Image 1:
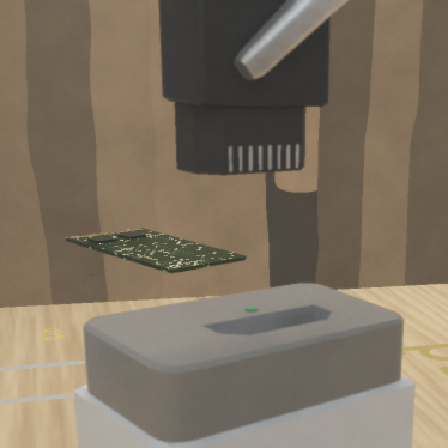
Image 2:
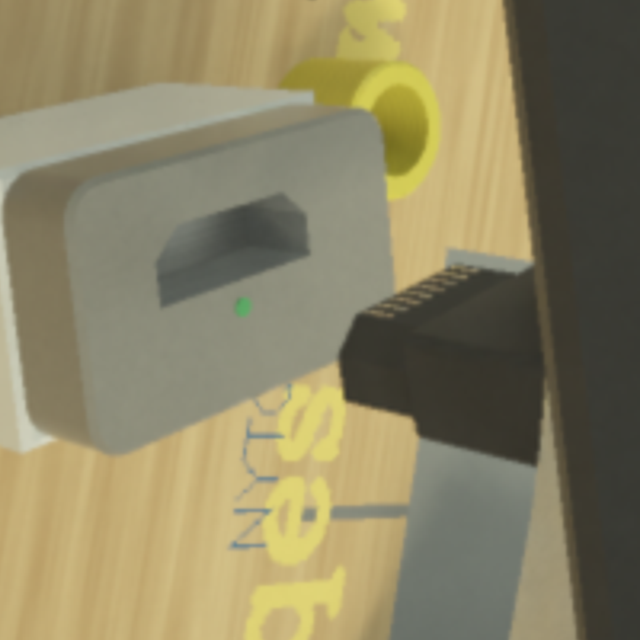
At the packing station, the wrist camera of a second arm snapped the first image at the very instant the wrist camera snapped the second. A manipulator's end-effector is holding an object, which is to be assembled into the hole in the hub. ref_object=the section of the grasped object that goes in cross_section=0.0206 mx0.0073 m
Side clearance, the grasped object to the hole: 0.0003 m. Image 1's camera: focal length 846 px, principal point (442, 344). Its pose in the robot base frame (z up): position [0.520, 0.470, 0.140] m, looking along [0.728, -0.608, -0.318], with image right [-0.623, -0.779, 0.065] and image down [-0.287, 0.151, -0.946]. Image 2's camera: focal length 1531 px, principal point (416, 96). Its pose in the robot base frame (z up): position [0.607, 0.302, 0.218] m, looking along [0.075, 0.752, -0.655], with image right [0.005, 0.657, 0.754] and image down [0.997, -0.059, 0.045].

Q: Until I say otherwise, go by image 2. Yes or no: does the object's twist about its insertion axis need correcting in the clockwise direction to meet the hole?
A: Yes

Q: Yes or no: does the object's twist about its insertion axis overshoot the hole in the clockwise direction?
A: No

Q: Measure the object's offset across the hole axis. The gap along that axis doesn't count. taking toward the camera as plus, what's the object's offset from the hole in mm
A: -2.9 mm

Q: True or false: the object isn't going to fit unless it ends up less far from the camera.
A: True

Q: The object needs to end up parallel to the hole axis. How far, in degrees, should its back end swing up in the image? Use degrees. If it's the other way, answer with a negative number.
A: 0.0

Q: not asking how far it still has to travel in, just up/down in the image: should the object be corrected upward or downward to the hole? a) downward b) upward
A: b

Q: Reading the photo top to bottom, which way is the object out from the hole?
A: Toward the bottom
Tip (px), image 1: (249, 169)
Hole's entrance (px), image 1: (275, 320)
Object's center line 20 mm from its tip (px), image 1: (248, 30)
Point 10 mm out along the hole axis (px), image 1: (275, 258)
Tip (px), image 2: (409, 323)
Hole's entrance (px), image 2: (235, 244)
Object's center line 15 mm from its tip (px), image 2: (536, 348)
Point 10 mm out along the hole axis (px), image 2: (303, 255)
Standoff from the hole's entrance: 22.7 mm
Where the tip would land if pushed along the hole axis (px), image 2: (246, 292)
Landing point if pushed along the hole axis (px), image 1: (250, 313)
